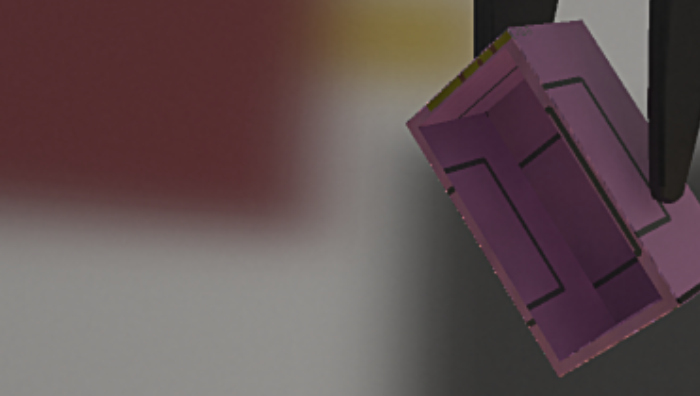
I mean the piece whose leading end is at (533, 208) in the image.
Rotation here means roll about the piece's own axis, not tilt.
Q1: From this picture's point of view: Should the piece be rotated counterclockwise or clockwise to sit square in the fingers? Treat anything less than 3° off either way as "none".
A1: clockwise
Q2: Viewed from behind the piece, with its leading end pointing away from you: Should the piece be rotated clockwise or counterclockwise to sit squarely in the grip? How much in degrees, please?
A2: counterclockwise, 25°
